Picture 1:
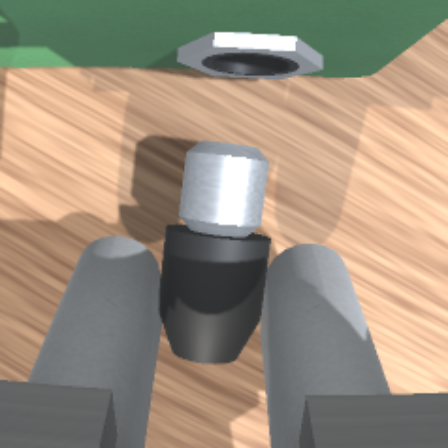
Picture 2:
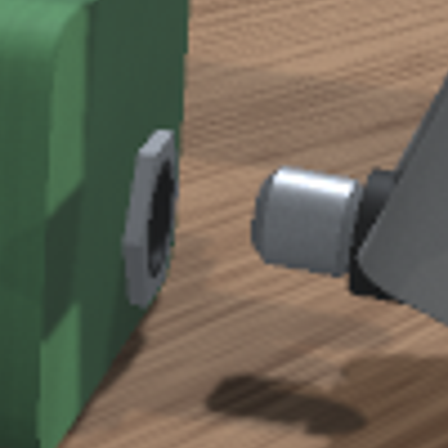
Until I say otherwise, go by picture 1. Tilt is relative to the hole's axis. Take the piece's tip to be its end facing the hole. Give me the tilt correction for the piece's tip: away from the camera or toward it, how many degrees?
Away from the camera, 3°
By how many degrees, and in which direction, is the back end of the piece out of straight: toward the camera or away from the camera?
3°, away from the camera
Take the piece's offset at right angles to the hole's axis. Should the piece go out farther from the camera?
Yes
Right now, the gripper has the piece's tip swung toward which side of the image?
Right
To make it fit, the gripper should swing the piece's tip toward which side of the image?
Left
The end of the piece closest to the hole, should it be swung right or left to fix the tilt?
It should be swung left.
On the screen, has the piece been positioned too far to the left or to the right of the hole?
It has been positioned too far to the left.
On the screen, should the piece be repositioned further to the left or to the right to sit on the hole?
It should be repositioned further to the right.
